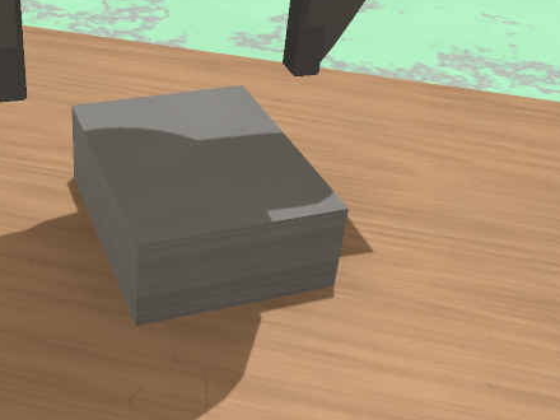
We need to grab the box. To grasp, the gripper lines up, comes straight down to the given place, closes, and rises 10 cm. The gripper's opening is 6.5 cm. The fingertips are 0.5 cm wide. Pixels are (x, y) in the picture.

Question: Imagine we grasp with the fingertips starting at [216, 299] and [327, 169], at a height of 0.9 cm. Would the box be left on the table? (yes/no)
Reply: yes
